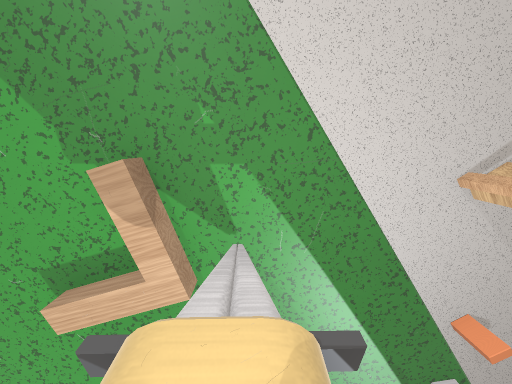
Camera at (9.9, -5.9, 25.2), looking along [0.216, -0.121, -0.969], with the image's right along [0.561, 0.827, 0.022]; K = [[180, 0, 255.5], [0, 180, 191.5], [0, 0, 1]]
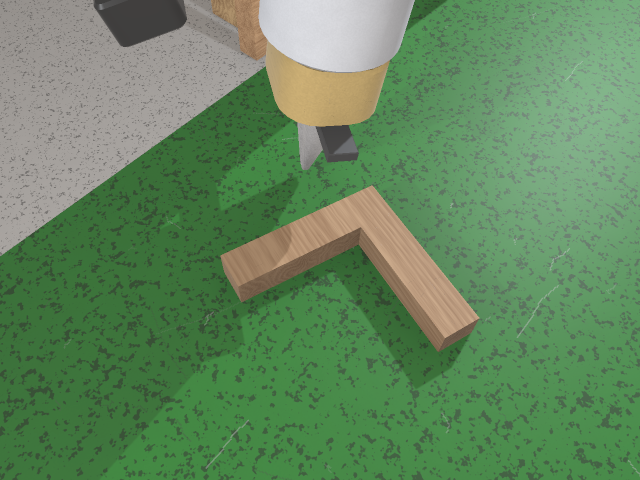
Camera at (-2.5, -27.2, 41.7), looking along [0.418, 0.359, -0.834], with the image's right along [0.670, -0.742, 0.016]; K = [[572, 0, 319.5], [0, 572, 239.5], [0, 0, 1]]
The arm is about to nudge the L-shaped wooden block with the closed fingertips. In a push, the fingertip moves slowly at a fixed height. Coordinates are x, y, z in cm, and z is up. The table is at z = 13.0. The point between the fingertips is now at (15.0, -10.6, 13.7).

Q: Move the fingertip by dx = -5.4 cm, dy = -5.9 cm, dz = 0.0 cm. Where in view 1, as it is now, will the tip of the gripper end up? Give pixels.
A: (122, 232)

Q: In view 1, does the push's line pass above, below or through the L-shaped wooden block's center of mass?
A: Above it

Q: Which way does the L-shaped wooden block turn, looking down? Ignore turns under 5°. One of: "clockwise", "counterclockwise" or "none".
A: counterclockwise

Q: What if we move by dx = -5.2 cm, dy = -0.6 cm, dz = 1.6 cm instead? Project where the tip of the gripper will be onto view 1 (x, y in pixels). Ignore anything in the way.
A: (173, 199)
